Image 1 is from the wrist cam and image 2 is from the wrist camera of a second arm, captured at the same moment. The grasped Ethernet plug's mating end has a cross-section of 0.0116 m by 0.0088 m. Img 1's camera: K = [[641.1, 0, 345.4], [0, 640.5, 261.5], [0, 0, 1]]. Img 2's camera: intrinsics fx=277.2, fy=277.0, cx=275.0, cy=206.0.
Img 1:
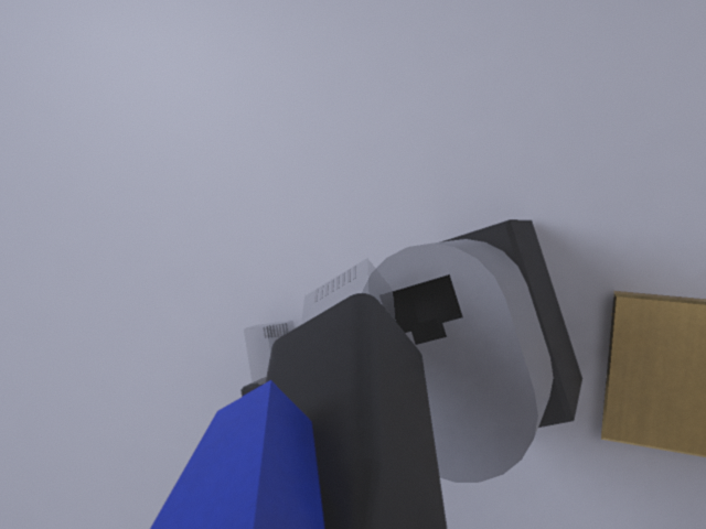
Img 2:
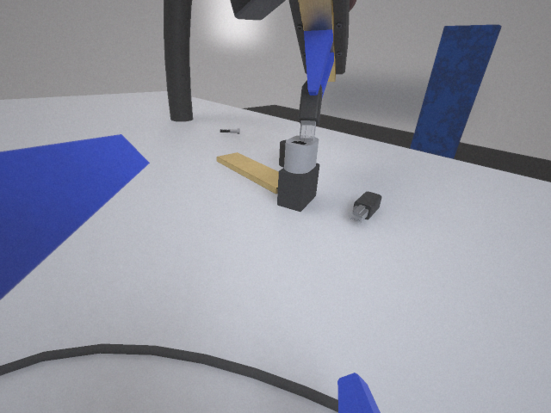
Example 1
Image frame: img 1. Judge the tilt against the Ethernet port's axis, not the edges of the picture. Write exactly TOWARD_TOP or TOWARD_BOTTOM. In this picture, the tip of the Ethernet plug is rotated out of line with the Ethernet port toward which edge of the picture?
TOWARD_TOP
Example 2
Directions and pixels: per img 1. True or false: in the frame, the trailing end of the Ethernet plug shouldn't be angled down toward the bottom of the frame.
True
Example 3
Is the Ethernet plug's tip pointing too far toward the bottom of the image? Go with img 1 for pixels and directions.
No
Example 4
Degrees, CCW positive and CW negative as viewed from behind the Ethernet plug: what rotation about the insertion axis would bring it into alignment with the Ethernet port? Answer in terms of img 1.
-12°
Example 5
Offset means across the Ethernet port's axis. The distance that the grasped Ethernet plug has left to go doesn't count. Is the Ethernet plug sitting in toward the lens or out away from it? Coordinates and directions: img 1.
out
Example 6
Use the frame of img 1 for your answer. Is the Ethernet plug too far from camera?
Yes
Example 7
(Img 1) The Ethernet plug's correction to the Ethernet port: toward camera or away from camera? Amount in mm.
Toward camera, 8.4 mm.
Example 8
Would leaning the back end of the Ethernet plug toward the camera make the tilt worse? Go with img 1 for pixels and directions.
Yes
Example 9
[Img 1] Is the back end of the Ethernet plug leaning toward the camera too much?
Yes
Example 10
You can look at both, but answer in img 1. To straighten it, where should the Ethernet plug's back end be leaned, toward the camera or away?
It should be leaned away from the camera.
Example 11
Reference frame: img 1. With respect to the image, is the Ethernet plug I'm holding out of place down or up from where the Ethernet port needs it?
up
